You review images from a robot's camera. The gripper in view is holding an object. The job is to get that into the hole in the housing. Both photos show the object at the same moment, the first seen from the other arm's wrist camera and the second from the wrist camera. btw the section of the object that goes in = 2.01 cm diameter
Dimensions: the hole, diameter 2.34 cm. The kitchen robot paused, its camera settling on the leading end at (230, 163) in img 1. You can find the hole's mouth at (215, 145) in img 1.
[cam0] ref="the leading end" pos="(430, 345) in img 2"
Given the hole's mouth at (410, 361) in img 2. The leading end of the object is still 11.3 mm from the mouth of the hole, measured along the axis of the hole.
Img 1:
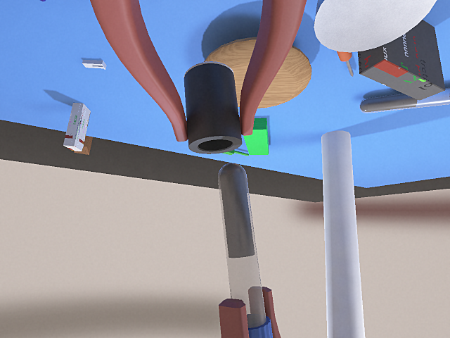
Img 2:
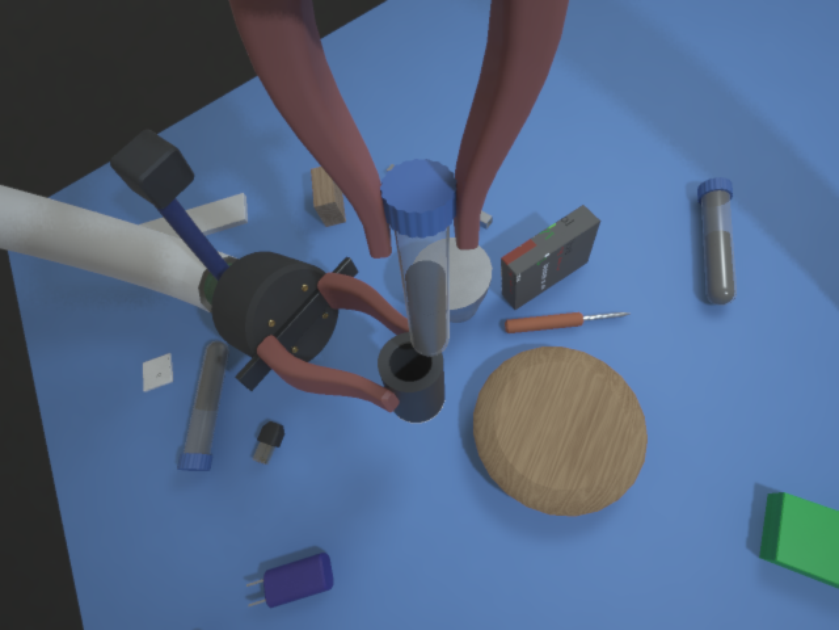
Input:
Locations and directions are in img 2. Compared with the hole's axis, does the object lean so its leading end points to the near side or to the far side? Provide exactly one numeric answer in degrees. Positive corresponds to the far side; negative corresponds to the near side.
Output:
0
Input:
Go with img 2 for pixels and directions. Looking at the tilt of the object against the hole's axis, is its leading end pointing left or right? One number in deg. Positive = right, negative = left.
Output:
-1
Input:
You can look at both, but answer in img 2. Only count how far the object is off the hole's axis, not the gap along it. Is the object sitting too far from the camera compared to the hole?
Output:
Yes
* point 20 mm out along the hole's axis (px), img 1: (218, 174)
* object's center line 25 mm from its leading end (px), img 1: (234, 199)
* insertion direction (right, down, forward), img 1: [-0.10, -0.97, 0.23]
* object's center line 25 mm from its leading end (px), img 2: (428, 321)
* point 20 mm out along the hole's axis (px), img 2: (407, 344)
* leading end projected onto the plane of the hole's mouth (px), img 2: (431, 355)
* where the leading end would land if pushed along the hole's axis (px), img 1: (228, 148)
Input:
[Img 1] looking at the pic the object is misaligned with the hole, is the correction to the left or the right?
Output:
to the left
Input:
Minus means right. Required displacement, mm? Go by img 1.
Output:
9 mm
